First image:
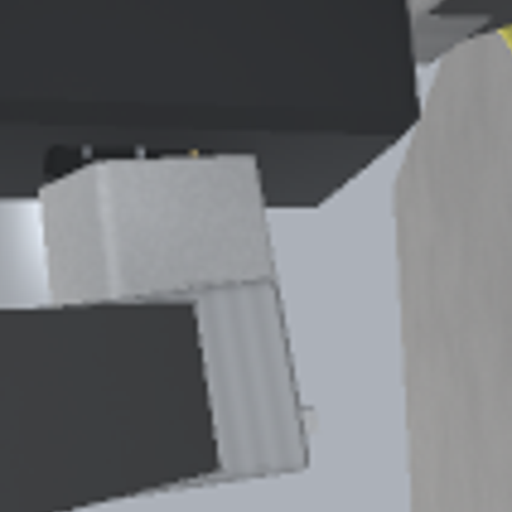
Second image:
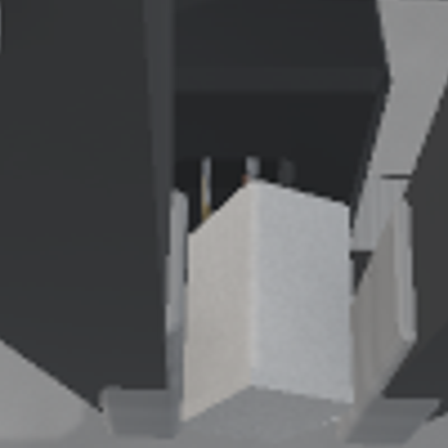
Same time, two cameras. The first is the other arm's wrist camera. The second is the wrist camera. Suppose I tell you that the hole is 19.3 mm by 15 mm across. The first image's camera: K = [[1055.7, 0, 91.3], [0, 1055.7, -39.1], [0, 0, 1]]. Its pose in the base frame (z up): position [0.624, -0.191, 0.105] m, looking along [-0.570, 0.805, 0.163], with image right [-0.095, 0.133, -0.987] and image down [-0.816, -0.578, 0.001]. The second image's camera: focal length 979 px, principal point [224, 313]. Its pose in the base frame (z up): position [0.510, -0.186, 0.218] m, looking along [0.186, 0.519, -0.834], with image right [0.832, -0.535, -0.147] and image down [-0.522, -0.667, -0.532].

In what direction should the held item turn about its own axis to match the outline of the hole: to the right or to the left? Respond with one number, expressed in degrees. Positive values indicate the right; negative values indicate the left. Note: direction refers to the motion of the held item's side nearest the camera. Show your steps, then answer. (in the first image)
Across its leading end, its midline runs from [63, 176] to [221, 168]
Matched to the hole, that would run from [54, 183] to [234, 160]
So it's rolled about 24° to the right
Final answer: -24
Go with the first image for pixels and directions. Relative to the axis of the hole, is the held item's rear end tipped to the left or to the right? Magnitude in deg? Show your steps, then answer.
Leading end at [145, 171]
10 mm back along its center line: [160, 271]
If it were straight, that would be at [145, 272]
The difference has a component of 15.0 px to the right
At about 10.07 px/mm, that's 15.0 / 10.07 = 1.5 mm
Its rear end leans asin(1.5 / 10) = 9° that way, so its leading end points to the left
Final answer: Right, 9 degrees
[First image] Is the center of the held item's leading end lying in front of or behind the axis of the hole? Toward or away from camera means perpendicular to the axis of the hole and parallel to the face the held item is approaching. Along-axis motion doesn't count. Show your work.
The first image: leading end at [145, 171], hole at [133, 165]
The second image: leading end at [266, 221], hole at [230, 207]
Let g be the gap along the axis, d the offset away from the first image's camera, and s the offset to the right in the first image
s ≈ 1.3 mm
In the first image it looks 0.7 mm out along the axis: 0.97 g + 0.22 d = 0.7
In the second image it looks 4.5 mm across the axis (right is positive): -1.0 d = 4.5
Solving: g = 1.7 mm, d = -4.5 mm
Final answer: In front
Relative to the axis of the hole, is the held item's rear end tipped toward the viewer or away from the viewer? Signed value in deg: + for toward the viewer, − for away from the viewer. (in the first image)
-4
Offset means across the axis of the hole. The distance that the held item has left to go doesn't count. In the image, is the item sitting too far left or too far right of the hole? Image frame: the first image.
Right
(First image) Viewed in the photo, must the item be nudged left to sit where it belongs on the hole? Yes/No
Yes
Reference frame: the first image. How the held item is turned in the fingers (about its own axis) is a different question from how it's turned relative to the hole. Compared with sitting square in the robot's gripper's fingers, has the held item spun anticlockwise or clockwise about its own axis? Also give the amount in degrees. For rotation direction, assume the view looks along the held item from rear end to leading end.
Clockwise, 24 degrees
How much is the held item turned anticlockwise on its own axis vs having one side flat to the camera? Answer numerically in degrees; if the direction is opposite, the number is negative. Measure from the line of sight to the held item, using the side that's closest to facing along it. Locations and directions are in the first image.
-31
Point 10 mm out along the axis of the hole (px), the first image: [132, 260]
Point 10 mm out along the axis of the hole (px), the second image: [234, 271]
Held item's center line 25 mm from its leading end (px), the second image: [264, 407]
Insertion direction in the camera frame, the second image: [-0.04, -0.86, 0.50]
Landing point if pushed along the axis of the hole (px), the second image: [265, 211]
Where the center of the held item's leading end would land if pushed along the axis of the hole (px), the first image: [145, 155]
